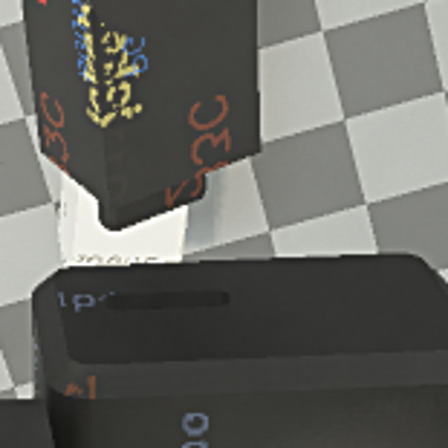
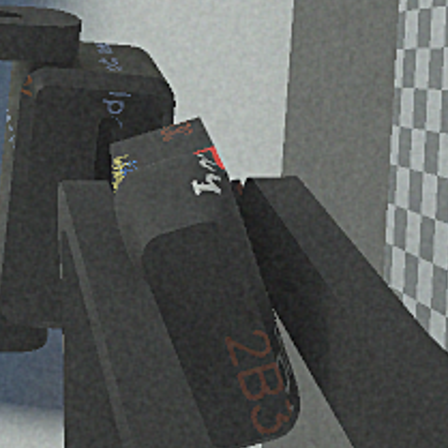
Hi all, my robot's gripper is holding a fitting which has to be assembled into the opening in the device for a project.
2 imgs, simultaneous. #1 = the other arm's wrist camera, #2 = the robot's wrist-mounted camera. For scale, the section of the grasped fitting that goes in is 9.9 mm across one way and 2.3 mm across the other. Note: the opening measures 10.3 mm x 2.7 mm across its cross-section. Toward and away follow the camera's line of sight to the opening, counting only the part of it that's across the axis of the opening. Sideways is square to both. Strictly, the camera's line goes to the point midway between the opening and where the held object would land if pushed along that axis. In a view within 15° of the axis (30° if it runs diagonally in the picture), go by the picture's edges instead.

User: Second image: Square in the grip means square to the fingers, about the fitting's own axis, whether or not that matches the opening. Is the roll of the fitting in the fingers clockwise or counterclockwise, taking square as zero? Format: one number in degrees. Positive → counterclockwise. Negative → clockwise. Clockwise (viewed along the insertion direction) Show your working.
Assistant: Across its tip, its midline runs from (161, 178) to (179, 172)
Square in the fingers, that would run from (161, 175) to (179, 175)
So it's rolled about 17° counterclockwise
Answer: 17

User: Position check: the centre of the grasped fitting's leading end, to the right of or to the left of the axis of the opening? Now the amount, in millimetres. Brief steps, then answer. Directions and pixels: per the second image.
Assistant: Tip at (170, 175), opening at (106, 157)
Gap along the axis ≈ 4.5 mm
Pushed straight in, it lands at (163, 162)
Its miss has a component of 49.8 px right
Scale that way ≈ 8.05 px/mm
Offset = 49.8 / 8.05 = 6.2 mm
Answer: Right, 6.2 mm

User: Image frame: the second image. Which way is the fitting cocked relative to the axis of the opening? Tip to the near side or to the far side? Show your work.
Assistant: If it were straight, the fitting would be seen about 23° from end-on
It's seen about 15° from end-on
Its tail end leans 23 - 15 = 8° to the near side, so its tip points to the far side
Answer: Far side

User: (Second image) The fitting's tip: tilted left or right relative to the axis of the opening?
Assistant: Right

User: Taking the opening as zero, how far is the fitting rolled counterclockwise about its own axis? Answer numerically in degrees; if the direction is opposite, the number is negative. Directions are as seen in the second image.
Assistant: 24

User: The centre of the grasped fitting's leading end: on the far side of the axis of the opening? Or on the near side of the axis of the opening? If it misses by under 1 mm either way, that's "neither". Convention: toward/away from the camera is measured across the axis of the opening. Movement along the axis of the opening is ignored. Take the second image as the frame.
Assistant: Far side

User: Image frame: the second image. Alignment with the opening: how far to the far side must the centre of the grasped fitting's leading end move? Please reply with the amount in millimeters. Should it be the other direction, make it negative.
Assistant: -3.7
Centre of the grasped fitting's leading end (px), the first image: (153, 209)
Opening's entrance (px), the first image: (166, 300)
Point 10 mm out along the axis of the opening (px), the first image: (167, 182)
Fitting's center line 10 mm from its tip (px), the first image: (145, 102)
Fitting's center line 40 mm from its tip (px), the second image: (204, 295)
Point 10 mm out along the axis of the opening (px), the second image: (118, 187)
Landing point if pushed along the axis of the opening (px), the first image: (153, 258)

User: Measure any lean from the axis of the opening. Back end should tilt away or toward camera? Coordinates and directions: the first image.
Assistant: away

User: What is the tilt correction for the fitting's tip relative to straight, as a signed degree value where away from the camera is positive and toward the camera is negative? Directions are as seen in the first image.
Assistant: -8°

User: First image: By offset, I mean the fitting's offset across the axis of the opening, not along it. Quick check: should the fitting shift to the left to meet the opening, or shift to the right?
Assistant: It should shift to the right.

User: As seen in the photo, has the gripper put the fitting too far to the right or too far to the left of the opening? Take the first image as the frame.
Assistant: It has put it too far to the left.
